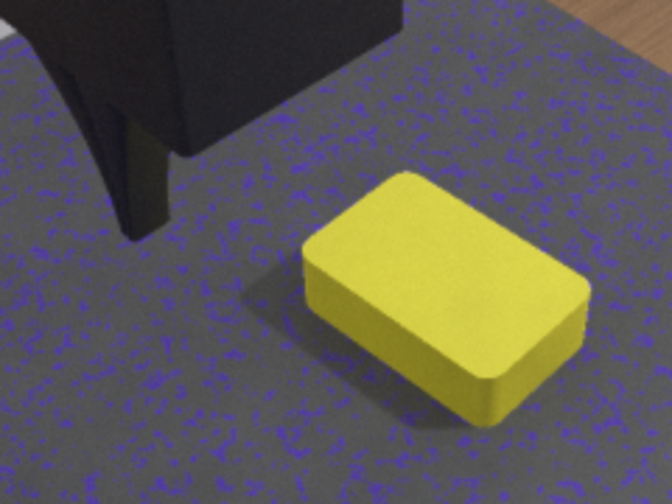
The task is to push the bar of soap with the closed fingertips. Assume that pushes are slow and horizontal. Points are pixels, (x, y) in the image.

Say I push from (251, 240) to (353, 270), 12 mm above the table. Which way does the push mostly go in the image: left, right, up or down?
right

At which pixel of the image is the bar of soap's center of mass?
(443, 294)

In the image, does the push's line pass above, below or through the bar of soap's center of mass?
Through it

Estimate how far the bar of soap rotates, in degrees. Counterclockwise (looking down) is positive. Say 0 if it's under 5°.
0
